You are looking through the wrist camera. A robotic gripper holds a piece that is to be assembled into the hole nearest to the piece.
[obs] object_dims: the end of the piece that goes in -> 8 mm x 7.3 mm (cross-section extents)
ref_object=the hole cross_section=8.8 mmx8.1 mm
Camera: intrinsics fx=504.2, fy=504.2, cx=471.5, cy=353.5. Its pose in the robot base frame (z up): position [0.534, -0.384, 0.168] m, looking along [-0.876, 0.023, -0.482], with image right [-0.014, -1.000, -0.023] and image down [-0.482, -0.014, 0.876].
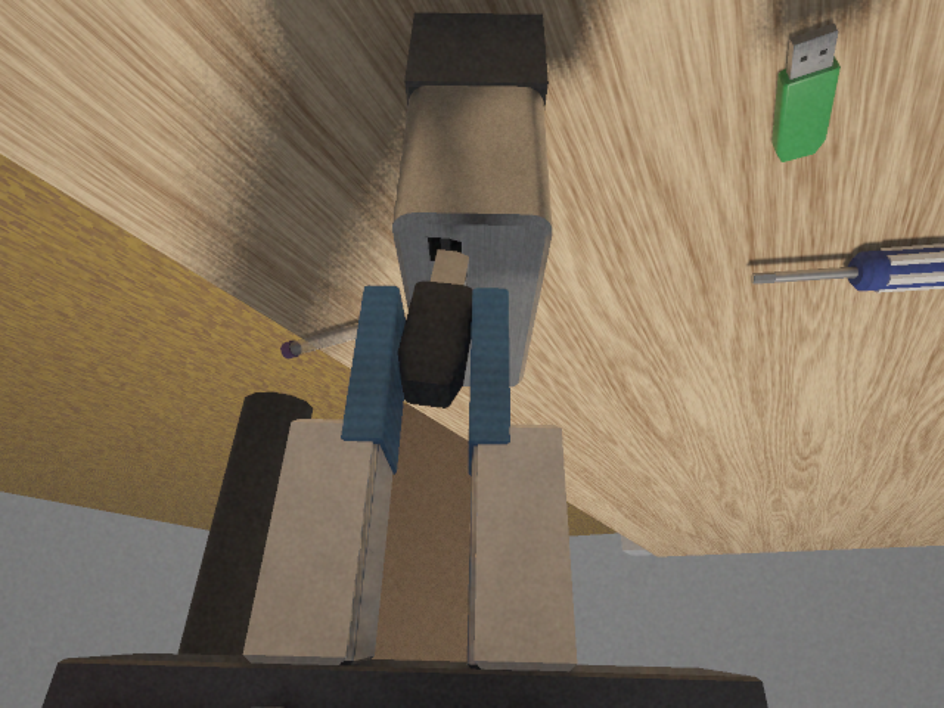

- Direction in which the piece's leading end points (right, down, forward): [0.13, -0.82, 0.56]

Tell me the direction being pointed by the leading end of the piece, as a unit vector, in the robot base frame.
[-0.09, -0.11, -0.99]

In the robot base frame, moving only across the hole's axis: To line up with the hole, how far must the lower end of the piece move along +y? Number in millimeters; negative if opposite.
2.6

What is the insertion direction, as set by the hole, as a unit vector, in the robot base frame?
[0.00, 0.00, -1.00]
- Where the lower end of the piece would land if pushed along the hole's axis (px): (455, 240)
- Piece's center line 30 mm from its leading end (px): (431, 370)

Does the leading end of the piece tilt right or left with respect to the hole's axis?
Right

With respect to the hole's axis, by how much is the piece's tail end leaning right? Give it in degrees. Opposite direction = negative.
-7
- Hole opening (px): (445, 249)

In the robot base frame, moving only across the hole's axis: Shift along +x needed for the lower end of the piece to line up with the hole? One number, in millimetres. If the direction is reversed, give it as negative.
-3.5

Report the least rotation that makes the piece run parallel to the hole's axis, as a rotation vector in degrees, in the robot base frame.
[6, -5, 0]

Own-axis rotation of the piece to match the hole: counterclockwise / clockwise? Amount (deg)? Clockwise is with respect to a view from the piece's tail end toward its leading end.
0 degrees
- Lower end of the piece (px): (453, 262)

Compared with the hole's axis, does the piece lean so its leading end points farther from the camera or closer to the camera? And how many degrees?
Farther, 5 degrees

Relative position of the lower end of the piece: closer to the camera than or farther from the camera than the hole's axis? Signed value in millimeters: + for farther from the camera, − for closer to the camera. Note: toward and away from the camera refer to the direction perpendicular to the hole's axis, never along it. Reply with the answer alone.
-3.7

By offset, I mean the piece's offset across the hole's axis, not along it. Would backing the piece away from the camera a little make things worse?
No
